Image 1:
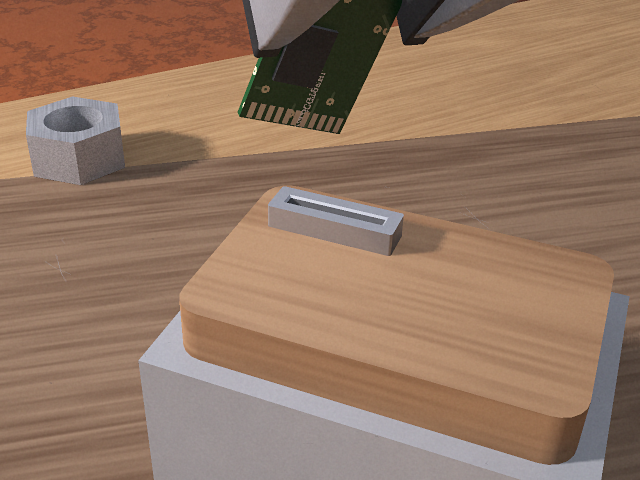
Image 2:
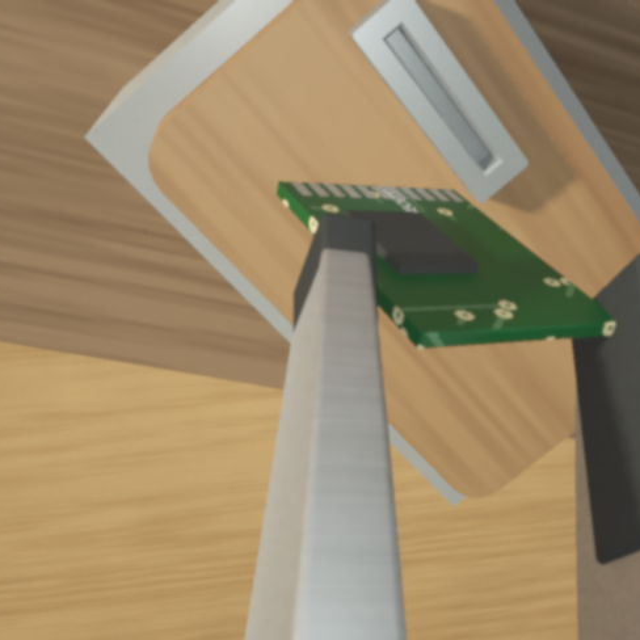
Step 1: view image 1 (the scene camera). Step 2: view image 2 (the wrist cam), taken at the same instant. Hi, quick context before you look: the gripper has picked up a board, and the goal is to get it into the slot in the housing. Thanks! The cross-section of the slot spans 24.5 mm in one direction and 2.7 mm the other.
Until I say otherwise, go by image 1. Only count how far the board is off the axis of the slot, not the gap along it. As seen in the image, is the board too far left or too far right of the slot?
Too far left

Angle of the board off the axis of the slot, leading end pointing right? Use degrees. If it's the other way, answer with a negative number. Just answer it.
-21

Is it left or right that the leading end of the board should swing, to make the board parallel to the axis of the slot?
right

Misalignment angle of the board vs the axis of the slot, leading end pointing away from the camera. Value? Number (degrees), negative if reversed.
1

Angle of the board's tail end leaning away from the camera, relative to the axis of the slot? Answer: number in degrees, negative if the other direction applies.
-1

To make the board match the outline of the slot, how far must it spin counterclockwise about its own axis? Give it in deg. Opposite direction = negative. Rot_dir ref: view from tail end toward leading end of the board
-41

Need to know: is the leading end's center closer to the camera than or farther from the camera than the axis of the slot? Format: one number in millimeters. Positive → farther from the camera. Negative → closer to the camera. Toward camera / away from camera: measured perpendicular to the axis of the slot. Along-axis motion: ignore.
-13.0

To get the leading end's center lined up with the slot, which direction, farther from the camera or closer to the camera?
farther
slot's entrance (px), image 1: (335, 209)
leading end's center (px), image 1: (289, 124)
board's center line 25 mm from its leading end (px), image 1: (336, 17)
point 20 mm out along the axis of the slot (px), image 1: (338, 135)
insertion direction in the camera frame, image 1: [-0.03, 0.82, 0.57]
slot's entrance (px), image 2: (445, 102)
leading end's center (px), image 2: (369, 191)
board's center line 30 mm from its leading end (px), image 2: (506, 315)
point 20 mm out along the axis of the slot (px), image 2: (479, 125)
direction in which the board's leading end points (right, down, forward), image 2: [-0.50, -0.55, 0.67]
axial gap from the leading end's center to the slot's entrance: 29.3 mm
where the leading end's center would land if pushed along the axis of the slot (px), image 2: (340, 145)
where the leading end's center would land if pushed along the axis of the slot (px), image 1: (289, 239)

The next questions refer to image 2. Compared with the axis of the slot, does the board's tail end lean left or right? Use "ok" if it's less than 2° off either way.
right

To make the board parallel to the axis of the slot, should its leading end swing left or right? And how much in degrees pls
right, 17°
